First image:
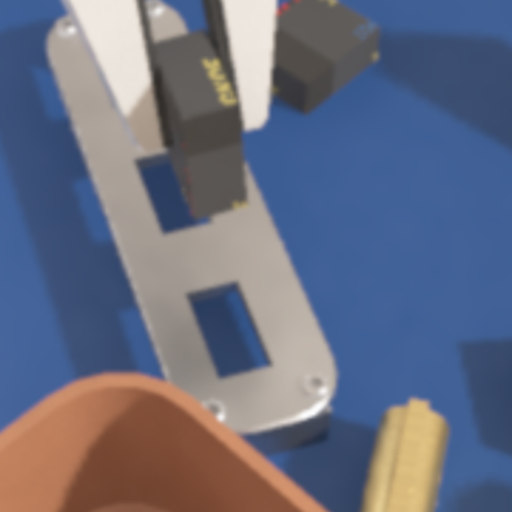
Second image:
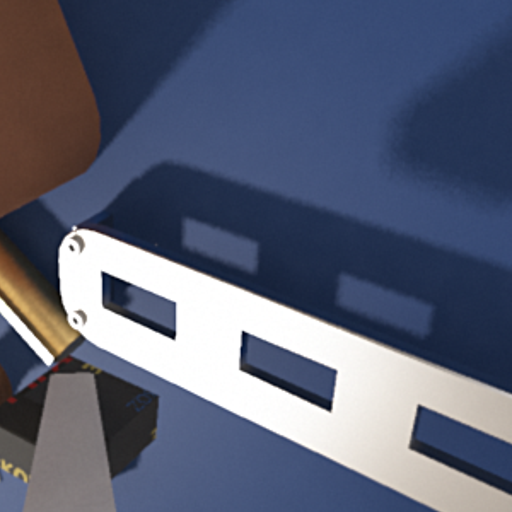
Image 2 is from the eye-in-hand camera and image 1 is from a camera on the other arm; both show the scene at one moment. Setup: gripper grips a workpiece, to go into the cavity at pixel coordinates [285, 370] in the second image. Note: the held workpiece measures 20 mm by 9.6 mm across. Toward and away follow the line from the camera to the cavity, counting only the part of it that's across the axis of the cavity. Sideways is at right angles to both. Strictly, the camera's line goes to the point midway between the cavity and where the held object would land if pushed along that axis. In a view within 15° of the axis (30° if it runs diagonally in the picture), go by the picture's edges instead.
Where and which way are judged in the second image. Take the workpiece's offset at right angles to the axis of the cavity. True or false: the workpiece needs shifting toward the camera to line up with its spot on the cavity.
True
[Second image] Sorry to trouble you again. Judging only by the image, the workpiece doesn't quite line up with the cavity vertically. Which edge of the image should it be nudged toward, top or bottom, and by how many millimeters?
Bottom, 17.4 mm
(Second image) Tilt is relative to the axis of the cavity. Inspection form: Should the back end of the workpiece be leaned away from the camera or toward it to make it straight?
The back end should be leaned 6° away from the camera.
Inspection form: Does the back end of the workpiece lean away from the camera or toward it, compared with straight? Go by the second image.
The back end leans 6° toward the camera.
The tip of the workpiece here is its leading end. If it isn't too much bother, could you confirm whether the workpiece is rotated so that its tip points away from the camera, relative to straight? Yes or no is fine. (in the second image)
Yes
